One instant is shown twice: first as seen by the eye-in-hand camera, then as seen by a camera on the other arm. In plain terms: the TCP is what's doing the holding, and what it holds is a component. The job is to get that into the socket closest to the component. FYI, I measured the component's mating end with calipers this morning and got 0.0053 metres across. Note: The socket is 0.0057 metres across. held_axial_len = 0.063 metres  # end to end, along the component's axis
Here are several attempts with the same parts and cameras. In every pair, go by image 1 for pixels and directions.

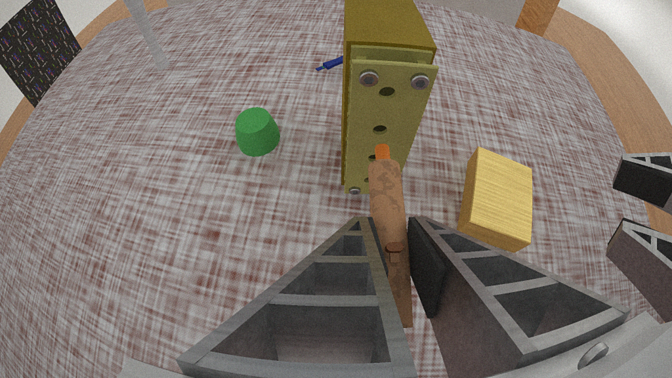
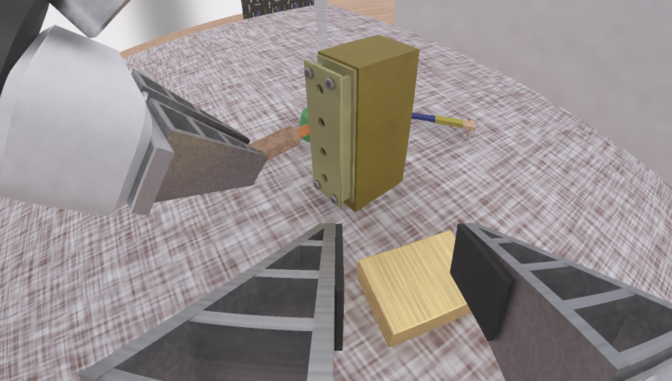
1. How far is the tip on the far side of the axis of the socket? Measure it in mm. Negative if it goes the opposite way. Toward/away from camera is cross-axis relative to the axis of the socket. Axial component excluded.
0.0
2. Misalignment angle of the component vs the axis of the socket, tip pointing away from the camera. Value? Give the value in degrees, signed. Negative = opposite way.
0
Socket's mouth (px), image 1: [380, 130]
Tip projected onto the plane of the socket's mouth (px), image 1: [380, 130]

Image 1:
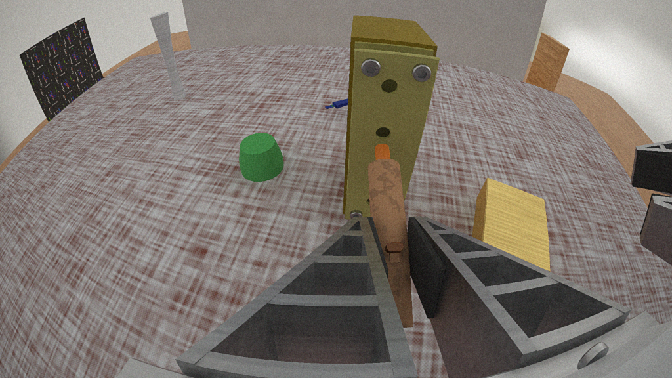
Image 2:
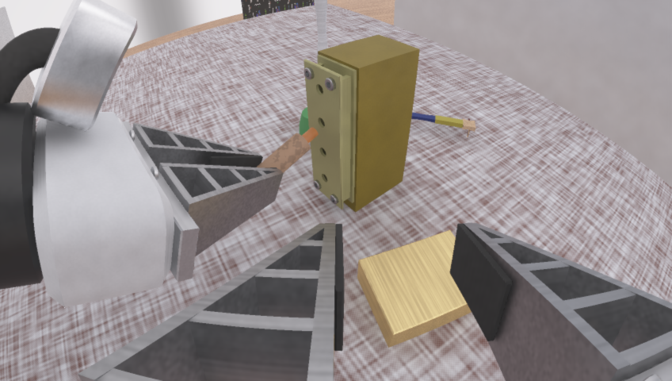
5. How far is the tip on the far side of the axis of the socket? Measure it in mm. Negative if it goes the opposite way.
3.4
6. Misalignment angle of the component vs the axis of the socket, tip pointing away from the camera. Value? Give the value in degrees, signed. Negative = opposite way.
-16
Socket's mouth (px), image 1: [383, 133]
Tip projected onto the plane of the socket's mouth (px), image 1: [381, 140]
